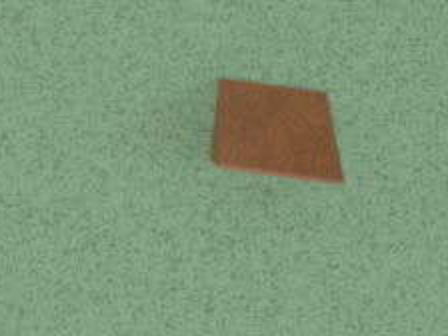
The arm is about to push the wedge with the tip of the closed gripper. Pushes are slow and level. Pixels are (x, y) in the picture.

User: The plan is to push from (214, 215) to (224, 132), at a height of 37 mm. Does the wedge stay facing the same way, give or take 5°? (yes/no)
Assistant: no
